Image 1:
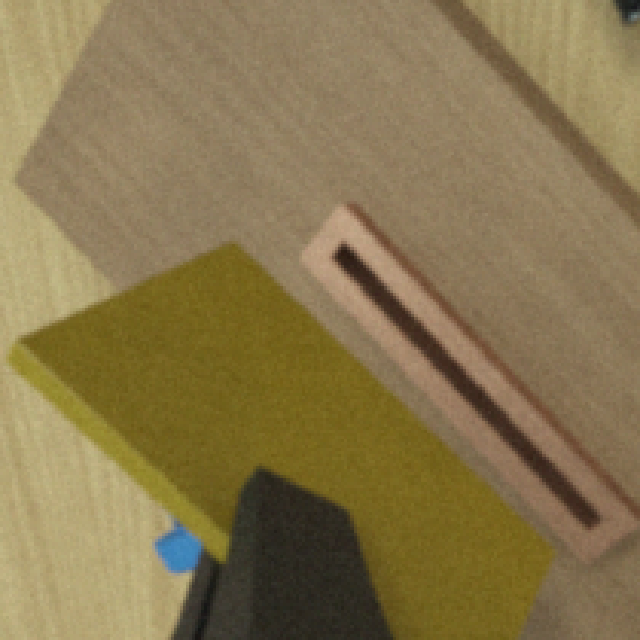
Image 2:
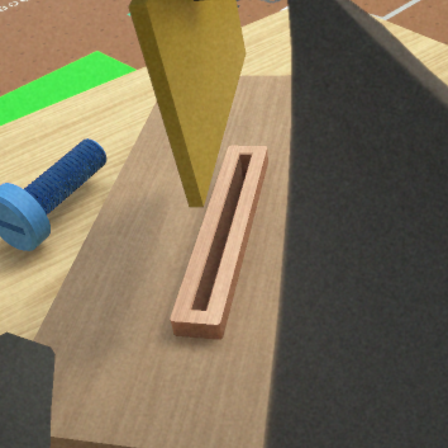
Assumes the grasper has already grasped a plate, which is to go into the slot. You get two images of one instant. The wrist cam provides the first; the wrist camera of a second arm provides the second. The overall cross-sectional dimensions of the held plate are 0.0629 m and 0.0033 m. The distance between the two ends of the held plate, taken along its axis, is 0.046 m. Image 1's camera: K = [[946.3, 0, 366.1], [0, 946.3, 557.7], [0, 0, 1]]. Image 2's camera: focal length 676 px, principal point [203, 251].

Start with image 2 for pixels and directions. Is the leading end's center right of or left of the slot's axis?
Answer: Right

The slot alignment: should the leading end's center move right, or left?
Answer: Left

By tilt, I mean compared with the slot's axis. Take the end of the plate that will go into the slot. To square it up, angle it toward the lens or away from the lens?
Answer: Toward the lens

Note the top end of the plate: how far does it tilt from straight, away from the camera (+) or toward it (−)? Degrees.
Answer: -2°

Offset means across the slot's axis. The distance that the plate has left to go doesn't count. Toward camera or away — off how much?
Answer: 5 mm away from the camera.

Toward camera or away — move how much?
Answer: 5 mm toward the camera.

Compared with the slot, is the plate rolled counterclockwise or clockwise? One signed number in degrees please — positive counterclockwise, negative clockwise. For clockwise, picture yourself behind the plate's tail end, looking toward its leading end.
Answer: +1

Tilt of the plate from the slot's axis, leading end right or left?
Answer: Right

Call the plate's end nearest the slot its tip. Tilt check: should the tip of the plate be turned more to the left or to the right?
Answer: left
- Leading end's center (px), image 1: [392, 405]
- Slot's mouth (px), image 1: [468, 389]
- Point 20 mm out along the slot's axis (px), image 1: [430, 424]
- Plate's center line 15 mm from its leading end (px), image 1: [351, 446]
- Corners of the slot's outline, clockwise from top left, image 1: [343, 242], [604, 520], [588, 533], [330, 258]
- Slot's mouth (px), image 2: [224, 221]
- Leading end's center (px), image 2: [221, 121]
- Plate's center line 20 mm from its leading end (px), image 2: [204, 47]
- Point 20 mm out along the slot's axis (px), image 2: [215, 159]
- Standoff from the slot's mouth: 27 mm
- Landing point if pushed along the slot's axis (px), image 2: [233, 208]
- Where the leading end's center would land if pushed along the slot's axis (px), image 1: [449, 360]

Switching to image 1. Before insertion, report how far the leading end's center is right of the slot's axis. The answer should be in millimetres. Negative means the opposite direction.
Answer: -4
